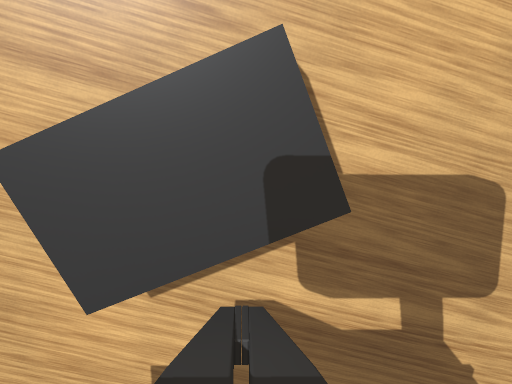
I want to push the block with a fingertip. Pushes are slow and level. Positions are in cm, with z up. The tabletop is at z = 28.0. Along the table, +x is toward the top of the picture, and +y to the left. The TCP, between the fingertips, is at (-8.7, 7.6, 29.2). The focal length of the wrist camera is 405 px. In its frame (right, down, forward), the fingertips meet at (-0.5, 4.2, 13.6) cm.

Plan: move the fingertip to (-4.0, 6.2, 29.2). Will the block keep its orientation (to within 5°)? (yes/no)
no

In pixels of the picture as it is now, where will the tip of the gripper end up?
(284, 184)

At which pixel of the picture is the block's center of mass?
(182, 169)
